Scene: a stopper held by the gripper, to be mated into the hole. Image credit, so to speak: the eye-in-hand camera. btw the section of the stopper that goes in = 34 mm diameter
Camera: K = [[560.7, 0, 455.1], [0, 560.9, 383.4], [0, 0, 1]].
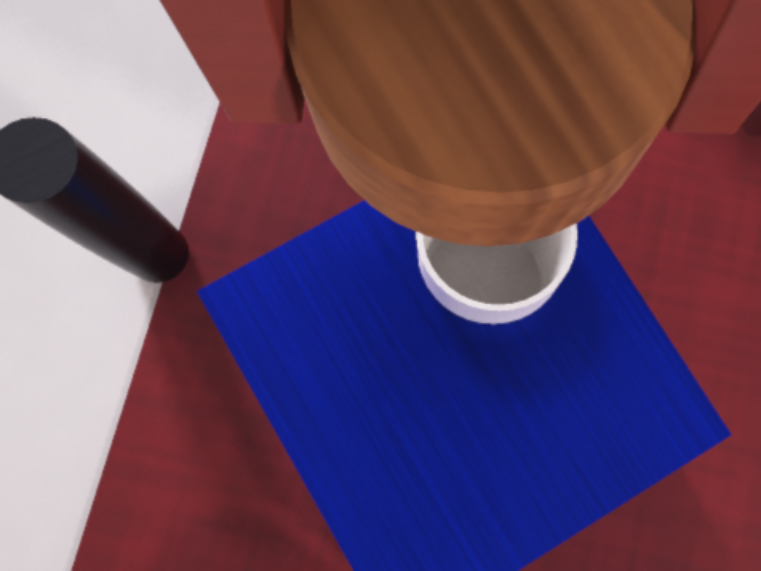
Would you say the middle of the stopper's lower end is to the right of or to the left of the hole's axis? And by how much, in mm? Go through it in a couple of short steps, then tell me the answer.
Lower end at (471, 171), hole at (497, 232)
Gap along the axis ≈ 27.0 mm
Pushed straight in, it lands at (464, 231)
Its miss has a component of 32.3 px to the left
Scale that way ≈ 4.38 px/mm
Offset = 32.3 / 4.38 = 7.4 mm
Final answer: left, 7.4 mm
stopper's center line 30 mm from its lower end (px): (487, 53)
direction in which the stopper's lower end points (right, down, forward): [-0.04, 0.13, 0.99]
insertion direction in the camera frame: [-0.04, 0.13, 0.99]
